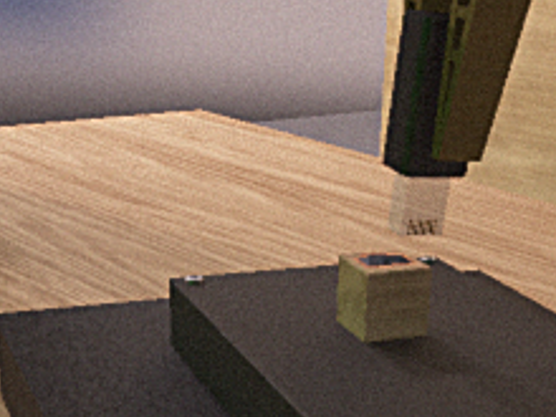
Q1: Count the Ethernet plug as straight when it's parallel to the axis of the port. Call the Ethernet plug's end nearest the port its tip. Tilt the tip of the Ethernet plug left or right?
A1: Right
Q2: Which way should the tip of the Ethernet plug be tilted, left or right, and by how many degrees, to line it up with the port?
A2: Right, 5.0 degrees
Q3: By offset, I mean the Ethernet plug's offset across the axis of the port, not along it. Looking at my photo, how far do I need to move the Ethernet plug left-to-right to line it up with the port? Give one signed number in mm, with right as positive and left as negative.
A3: -6.6 mm
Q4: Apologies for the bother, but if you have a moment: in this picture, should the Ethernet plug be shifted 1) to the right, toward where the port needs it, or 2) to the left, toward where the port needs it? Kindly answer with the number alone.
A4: 2
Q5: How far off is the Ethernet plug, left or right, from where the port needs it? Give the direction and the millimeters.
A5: 6.6 mm right
